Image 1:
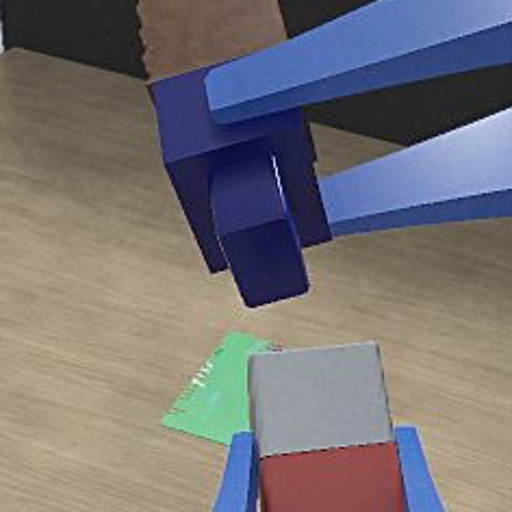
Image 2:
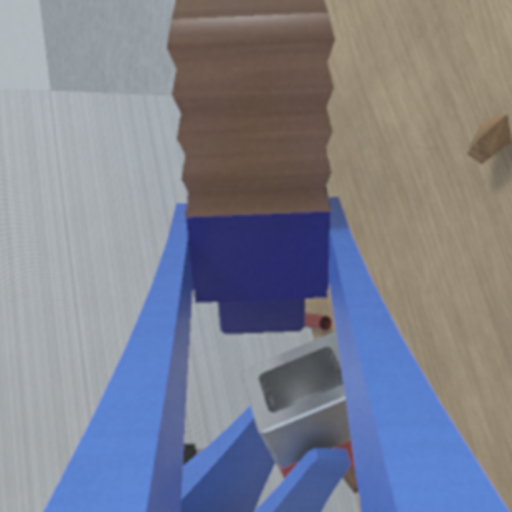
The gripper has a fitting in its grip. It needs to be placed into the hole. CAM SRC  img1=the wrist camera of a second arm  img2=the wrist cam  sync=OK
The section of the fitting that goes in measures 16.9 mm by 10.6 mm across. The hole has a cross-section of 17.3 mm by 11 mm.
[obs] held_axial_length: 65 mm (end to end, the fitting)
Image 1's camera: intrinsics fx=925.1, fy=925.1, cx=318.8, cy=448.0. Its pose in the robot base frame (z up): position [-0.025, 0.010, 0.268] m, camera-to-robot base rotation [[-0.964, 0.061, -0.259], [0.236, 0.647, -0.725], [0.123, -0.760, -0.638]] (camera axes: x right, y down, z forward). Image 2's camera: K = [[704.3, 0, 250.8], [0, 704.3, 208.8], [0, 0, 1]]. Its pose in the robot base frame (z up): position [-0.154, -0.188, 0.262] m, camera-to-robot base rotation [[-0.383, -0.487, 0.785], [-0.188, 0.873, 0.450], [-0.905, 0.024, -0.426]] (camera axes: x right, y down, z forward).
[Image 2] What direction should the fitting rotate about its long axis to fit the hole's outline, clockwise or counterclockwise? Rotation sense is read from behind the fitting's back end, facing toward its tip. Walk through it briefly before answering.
Across its tip, its midline runs from (222, 317) to (302, 314)
Matched to the hole, that would run from (223, 323) to (300, 308)
So it's rolled about 12° clockwise
Answer: Counterclockwise

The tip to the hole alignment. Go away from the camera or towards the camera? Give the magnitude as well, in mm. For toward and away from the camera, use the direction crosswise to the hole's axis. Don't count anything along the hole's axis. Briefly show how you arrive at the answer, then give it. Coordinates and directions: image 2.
Image 2: tip at (262, 315), hole at (300, 378)
Image 1: tip at (266, 265), hole at (308, 380)
Let g be the gap along the axis, d the offset away from image 2's camera, and s the offset to the right in image 2
s ≈ -2.0 mm
In image 2 it looks 14.3 mm out along the axis: 0.63 g + 0.78 d + 0.01 s = 14.3
In image 1 it looks 17.5 mm out along the axis: 0.93 g + 0.06 d - 0.36 s = 17.5
Solving: g = 17.8 mm, d = 4.0 mm
Answer: Towards, 4.0 mm

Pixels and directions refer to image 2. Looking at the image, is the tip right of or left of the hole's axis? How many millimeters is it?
Left, 2.0 mm

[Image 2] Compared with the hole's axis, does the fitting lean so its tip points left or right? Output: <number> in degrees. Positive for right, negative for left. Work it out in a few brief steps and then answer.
Tip at (262, 315)
50 mm back along its center line: (252, 84)
If it were straight, that would be at (169, 110)
The difference has a component of 86.9 px right
At about 6.27 px/mm, that's 86.9 / 6.27 = 13.9 mm
Its back end leans asin(13.9 / 50) = 16° that way, so its tip points left
Answer: -16

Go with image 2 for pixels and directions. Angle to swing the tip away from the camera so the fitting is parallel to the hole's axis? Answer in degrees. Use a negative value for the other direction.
1
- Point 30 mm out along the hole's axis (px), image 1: (281, 199)
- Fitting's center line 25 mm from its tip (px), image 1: (243, 154)
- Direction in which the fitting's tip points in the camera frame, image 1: [0.18, 0.82, -0.54]
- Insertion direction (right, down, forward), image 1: [0.14, 0.94, -0.30]
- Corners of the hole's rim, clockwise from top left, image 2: (256, 375), (330, 344), (347, 382), (269, 414)
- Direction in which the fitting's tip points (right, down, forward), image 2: [0.04, 0.83, 0.56]
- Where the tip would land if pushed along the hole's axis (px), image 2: (286, 368)
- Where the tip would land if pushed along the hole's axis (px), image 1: (281, 377)

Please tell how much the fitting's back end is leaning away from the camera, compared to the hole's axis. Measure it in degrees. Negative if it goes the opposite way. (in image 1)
16

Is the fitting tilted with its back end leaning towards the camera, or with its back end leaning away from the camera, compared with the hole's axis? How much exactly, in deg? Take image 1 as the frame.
Away, 16 deg

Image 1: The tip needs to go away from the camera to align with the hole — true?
Yes

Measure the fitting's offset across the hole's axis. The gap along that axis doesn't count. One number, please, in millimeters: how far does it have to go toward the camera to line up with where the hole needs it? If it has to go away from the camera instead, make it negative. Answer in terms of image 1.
-2.6 mm
